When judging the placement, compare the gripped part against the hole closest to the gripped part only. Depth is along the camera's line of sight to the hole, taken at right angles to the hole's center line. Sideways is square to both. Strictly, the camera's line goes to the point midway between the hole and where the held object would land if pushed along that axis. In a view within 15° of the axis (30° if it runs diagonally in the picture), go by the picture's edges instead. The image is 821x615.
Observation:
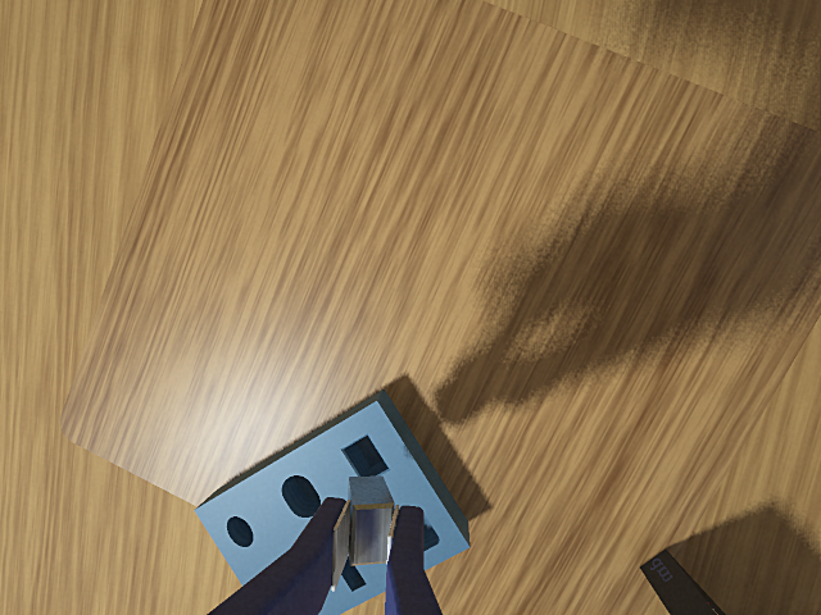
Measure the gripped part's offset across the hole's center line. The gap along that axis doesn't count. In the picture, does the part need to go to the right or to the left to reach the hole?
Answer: It needs to go to the left.
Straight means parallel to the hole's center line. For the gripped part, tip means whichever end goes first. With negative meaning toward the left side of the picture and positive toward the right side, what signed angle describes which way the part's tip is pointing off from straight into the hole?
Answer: -12°
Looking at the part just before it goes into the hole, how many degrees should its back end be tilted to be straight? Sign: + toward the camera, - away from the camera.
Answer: -18°
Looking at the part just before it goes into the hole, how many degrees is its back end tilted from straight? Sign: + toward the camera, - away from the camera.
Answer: +18°
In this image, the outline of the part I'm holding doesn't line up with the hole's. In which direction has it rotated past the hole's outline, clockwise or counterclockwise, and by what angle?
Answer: Clockwise, 35°.
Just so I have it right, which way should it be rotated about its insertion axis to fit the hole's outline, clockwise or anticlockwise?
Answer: Anticlockwise
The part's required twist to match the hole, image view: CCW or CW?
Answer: CCW
